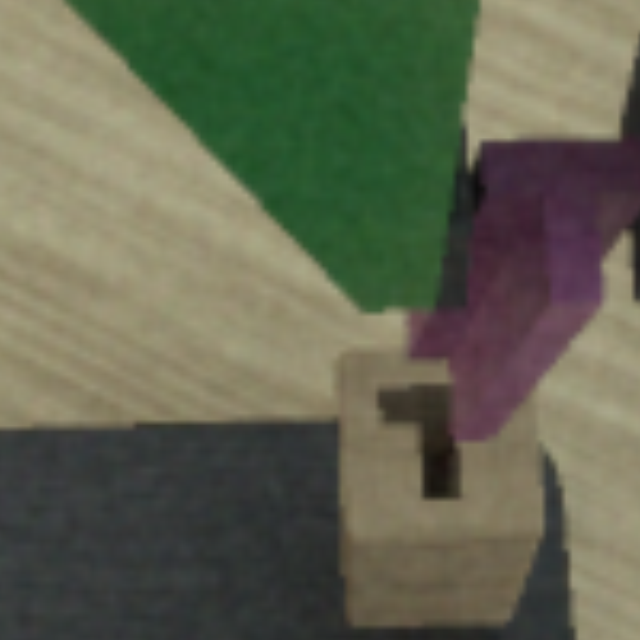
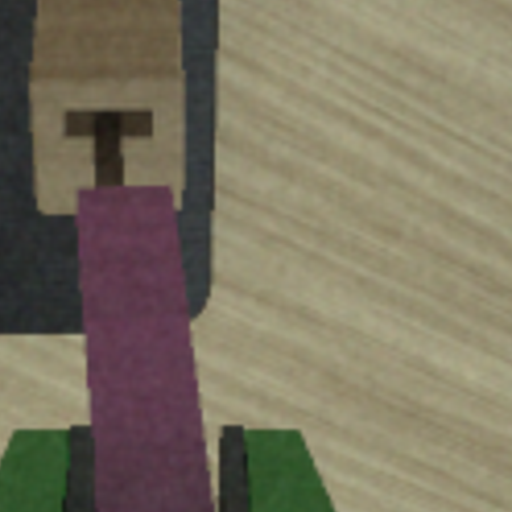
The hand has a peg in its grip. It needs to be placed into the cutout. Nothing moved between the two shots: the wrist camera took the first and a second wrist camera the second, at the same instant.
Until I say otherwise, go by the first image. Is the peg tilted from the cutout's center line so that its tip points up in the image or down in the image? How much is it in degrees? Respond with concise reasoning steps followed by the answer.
Tip at (469, 378)
50 mm back along its center line: (562, 235)
If it were straight, that would be at (507, 163)
The difference has a component of 72.2 px down in the image
At about 15.7 px/mm, that's 72.2 / 15.7 = 4.6 mm
Its back end leans asin(4.6 / 50) = 5° that way, so its tip points up in the image
=> up, 5 degrees
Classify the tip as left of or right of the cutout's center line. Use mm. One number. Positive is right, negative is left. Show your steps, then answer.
Tip at (469, 378), cutout at (439, 441)
Gap along the axis ≈ 17.2 mm
Pushed straight in, it lands at (460, 430)
Its miss has a component of 21.6 px right
Scale that way ≈ 11.64 px/mm
Offset = 21.6 / 11.64 = 1.9 mm
=> 1.9
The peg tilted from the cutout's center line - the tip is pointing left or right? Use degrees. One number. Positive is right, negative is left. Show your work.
Tip at (469, 378)
50 mm back along its center line: (562, 235)
If it were straight, that would be at (507, 163)
The difference has a component of 50.0 px right
At about 16.85 px/mm, that's 50.0 / 16.85 = 3.0 mm
Its back end leans asin(3.0 / 50) = 3° that way, so its tip points left
=> -3
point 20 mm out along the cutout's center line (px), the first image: (447, 381)
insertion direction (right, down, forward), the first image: [0.11, 0.36, 0.93]
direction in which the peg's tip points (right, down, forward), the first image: [0.05, 0.27, 0.96]
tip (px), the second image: (124, 225)
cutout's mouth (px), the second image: (108, 150)
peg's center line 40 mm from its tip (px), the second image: (151, 507)
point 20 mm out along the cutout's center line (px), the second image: (106, 247)
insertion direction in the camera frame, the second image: [-0.01, -0.68, 0.73]
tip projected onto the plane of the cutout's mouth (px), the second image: (124, 142)
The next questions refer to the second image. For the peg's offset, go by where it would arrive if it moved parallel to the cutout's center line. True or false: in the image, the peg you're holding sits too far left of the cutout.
False
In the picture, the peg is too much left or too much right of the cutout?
Too much right
